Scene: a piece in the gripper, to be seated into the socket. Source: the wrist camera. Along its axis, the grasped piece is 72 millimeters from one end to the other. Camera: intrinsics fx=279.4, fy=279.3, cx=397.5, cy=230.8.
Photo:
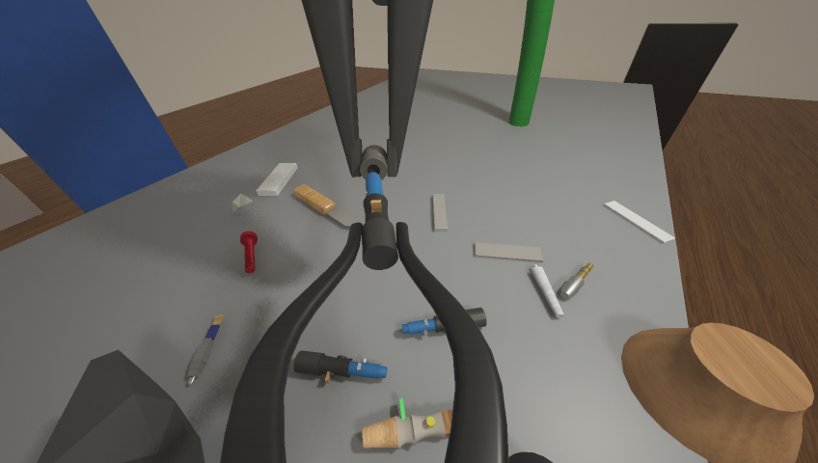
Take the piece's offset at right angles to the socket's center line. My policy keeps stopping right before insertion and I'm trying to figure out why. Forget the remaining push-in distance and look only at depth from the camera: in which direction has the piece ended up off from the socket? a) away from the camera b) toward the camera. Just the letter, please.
b
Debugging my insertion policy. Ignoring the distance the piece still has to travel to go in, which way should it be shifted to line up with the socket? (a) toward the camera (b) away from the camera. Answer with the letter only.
b
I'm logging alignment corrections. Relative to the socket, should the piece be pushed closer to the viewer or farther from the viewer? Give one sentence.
It should be pushed farther from the viewer.
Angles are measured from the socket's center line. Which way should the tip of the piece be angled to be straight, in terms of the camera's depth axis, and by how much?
Away from the camera, 3°
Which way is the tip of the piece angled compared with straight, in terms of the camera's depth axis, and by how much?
Toward the camera, 3°
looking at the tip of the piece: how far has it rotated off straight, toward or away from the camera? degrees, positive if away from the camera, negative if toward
-3°
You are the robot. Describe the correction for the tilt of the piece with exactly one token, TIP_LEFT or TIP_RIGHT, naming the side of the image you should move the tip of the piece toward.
TIP_RIGHT
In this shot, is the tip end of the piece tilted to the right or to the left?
It's tilted to the left.
